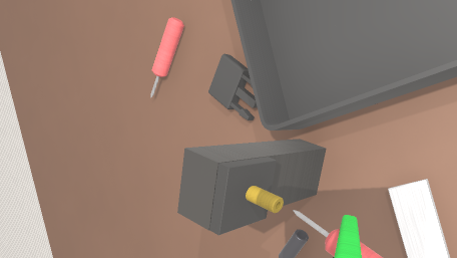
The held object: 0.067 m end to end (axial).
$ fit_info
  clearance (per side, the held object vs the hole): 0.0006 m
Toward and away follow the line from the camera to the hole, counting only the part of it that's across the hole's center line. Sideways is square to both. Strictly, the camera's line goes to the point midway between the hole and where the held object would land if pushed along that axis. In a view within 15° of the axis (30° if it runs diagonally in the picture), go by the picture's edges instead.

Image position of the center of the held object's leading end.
(292, 209)
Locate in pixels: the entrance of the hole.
(278, 205)
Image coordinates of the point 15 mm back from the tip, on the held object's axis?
(319, 228)
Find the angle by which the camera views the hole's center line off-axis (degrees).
56
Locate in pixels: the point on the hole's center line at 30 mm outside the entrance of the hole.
(335, 232)
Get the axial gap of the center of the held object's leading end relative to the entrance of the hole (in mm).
6.5
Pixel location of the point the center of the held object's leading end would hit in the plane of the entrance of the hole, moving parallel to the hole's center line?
(281, 204)
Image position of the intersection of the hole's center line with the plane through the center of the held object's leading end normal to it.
(289, 211)
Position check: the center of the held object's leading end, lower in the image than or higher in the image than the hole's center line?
higher
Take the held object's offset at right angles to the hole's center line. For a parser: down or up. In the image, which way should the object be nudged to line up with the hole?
down
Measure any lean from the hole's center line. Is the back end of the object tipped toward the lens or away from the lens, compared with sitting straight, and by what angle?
Away from the lens, 4°
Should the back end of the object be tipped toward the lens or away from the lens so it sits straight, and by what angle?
Toward the lens, 4°
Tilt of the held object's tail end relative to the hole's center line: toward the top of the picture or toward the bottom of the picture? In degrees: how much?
10 deg down
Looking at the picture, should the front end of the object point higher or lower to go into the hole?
lower
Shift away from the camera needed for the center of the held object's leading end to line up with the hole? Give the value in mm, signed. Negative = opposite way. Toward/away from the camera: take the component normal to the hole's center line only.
-1.9
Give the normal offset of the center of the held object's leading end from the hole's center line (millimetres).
2.1
